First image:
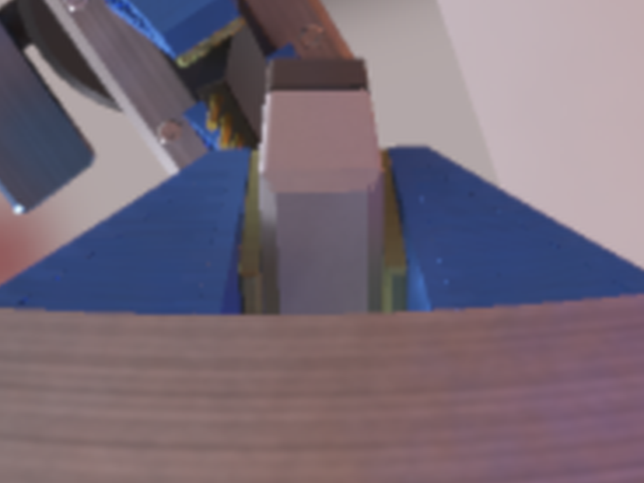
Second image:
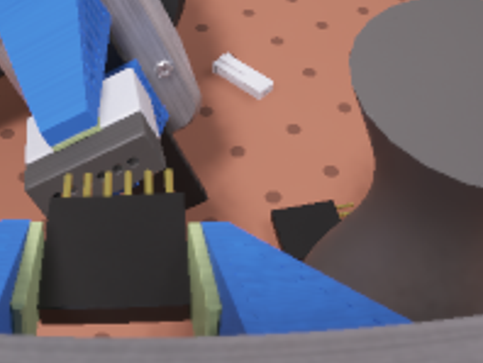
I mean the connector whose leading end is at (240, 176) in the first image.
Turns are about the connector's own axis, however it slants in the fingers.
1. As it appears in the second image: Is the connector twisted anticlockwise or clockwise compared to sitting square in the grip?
anticlockwise

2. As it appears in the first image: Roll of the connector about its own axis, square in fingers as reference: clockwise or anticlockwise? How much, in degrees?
clockwise, 5°

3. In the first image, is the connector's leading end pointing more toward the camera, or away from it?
toward
